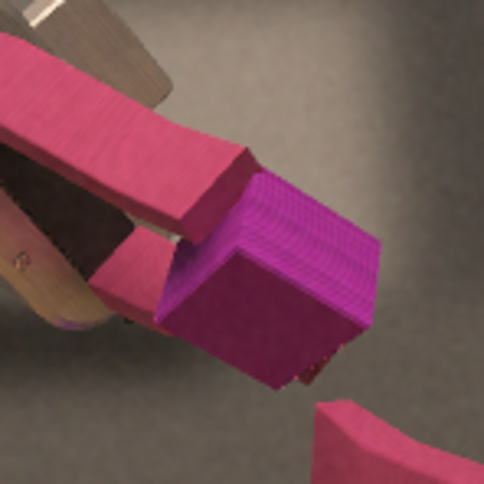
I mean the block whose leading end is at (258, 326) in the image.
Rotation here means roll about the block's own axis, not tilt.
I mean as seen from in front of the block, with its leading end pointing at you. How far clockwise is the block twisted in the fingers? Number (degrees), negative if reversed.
-27.3
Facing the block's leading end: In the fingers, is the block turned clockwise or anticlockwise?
Anticlockwise
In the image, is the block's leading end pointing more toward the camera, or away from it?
Toward
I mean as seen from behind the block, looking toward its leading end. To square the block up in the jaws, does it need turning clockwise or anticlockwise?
Anticlockwise
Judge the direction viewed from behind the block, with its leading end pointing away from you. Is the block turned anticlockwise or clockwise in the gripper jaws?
Clockwise
